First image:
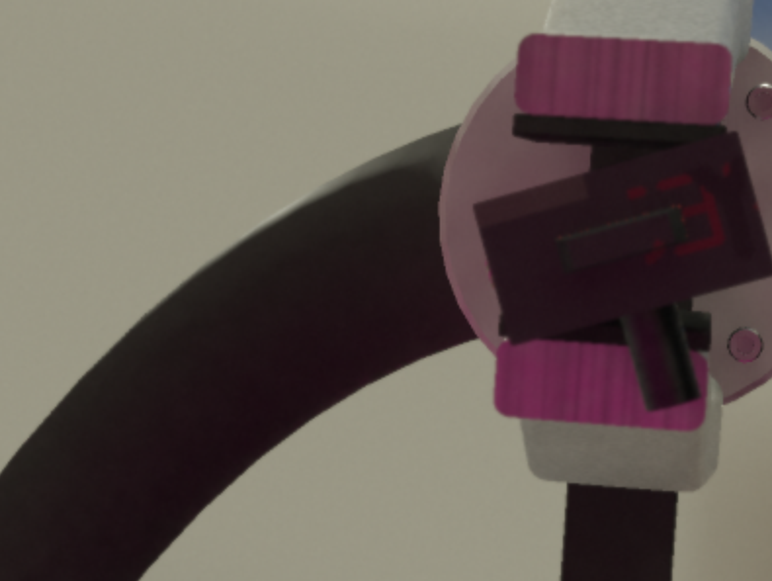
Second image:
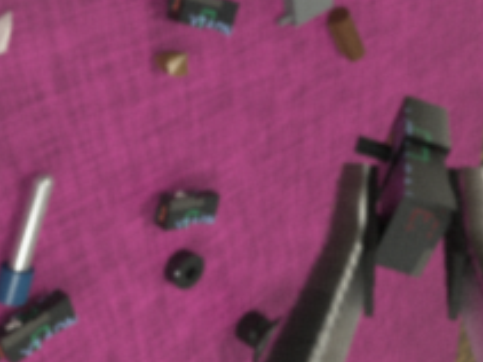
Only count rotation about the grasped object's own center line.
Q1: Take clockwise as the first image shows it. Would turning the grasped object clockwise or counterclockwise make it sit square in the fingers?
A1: Clockwise
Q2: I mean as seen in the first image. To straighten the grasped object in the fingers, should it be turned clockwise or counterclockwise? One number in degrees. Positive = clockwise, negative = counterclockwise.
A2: 19
